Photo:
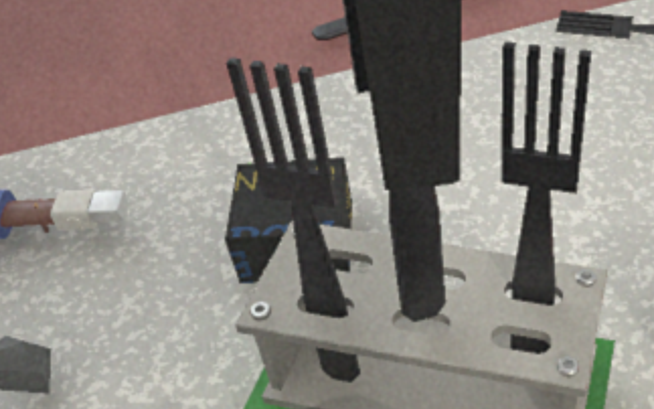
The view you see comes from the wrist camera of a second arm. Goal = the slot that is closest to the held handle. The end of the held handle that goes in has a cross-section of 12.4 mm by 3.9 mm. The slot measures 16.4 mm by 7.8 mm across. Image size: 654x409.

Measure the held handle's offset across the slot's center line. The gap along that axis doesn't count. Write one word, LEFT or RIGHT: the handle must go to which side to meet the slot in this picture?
LEFT

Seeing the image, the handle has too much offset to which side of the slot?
The right

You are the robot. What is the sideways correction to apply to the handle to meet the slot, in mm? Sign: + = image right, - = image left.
-1.0 mm

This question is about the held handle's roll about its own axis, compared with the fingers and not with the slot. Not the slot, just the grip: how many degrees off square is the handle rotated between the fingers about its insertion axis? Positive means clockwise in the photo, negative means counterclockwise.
-10.4°

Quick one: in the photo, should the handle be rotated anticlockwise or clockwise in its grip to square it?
It should be rotated clockwise in its grip.

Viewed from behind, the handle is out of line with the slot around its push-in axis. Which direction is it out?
Counterclockwise

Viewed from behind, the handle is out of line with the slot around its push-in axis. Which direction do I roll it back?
Clockwise
